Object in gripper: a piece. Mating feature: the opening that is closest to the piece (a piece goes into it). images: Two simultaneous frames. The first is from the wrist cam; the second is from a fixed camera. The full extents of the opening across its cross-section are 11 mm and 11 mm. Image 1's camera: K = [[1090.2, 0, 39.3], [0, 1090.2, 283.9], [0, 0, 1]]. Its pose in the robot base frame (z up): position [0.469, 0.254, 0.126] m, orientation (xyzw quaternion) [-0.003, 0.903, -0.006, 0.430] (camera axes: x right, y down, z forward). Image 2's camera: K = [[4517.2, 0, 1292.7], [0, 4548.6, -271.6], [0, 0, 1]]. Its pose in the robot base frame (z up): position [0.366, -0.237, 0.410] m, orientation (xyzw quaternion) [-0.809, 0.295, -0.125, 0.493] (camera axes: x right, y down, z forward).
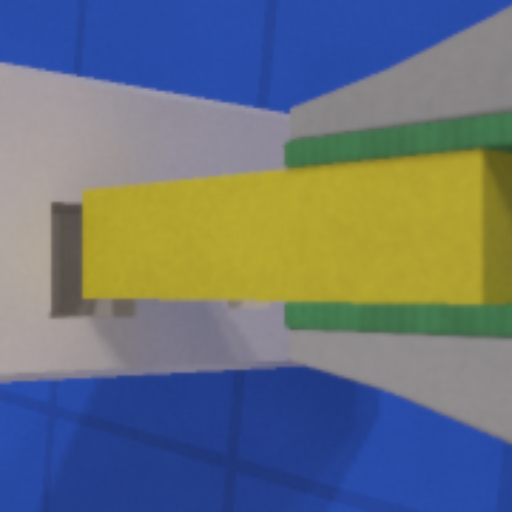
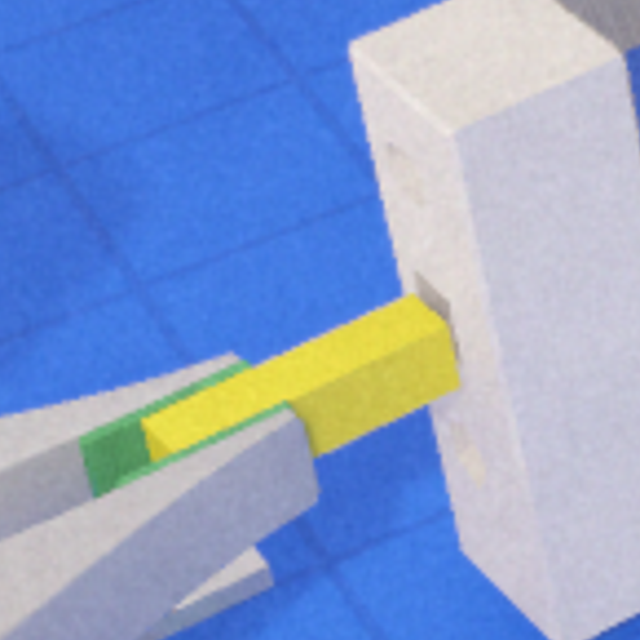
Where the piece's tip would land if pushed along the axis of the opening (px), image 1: (112, 245)
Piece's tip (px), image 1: (122, 245)
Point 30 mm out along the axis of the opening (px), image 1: (358, 254)
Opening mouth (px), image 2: (437, 315)
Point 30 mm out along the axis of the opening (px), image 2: (236, 411)
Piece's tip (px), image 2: (437, 339)
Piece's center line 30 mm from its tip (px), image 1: (392, 234)
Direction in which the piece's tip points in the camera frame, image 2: [0.79, -0.35, 0.49]

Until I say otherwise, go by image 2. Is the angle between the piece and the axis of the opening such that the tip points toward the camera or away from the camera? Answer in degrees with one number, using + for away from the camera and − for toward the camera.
0
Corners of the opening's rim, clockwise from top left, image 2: (411, 265), (448, 300), (463, 366), (425, 331)

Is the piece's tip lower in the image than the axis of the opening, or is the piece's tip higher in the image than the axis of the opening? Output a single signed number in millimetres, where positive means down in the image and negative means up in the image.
3
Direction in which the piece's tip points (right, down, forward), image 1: [-0.63, 0.00, 0.78]

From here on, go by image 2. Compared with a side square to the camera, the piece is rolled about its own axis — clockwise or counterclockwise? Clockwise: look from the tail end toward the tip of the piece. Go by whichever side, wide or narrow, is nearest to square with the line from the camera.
Clockwise
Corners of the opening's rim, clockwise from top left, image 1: (51, 201), (135, 208), (134, 317), (50, 317)
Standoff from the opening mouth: 1 mm
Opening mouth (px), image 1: (94, 261)
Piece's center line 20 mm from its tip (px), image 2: (304, 403)
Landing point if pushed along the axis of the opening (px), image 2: (445, 335)

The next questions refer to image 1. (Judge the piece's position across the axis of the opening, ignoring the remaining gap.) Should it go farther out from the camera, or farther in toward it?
Farther in toward the camera, 3 mm.

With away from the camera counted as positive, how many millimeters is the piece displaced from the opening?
3 mm
